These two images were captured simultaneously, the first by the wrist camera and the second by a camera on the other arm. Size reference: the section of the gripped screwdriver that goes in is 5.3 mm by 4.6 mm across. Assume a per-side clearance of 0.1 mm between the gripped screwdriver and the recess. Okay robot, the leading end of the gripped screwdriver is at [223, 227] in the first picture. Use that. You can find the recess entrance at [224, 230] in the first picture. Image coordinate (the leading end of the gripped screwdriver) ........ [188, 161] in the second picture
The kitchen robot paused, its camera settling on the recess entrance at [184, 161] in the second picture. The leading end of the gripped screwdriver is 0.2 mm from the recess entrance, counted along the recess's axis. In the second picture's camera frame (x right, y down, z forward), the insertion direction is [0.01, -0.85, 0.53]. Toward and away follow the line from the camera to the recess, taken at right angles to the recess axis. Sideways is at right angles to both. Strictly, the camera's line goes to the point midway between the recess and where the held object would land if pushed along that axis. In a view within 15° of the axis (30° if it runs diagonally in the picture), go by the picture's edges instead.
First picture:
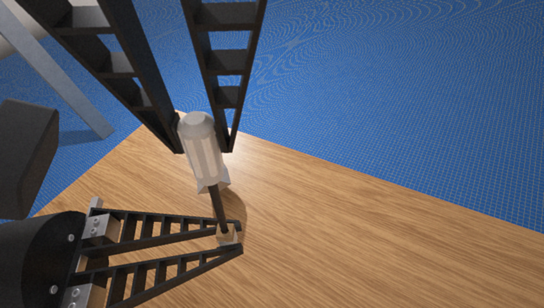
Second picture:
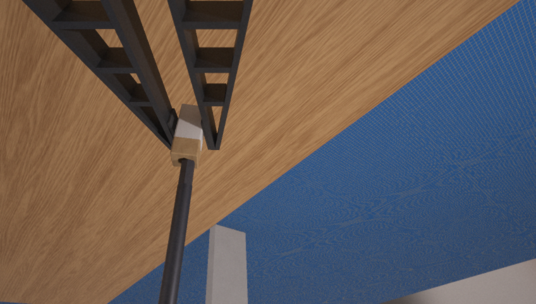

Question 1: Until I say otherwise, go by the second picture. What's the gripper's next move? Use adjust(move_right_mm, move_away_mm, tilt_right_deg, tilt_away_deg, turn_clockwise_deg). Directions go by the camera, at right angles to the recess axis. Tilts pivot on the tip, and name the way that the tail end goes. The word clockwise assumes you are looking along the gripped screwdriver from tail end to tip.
adjust(-1.4, 0.9, -2, -2, 4)

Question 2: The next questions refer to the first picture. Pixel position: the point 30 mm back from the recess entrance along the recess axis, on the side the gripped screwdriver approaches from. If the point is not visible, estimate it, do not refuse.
[216, 210]

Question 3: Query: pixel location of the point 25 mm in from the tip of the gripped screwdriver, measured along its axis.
[219, 210]

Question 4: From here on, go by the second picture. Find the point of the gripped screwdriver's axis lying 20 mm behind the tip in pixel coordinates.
[180, 212]

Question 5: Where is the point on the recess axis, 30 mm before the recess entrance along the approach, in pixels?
[168, 241]

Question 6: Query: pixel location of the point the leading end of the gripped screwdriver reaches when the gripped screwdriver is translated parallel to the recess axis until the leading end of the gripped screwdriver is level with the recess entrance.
[188, 161]

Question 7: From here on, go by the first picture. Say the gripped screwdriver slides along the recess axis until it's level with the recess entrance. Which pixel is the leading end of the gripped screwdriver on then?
[224, 228]
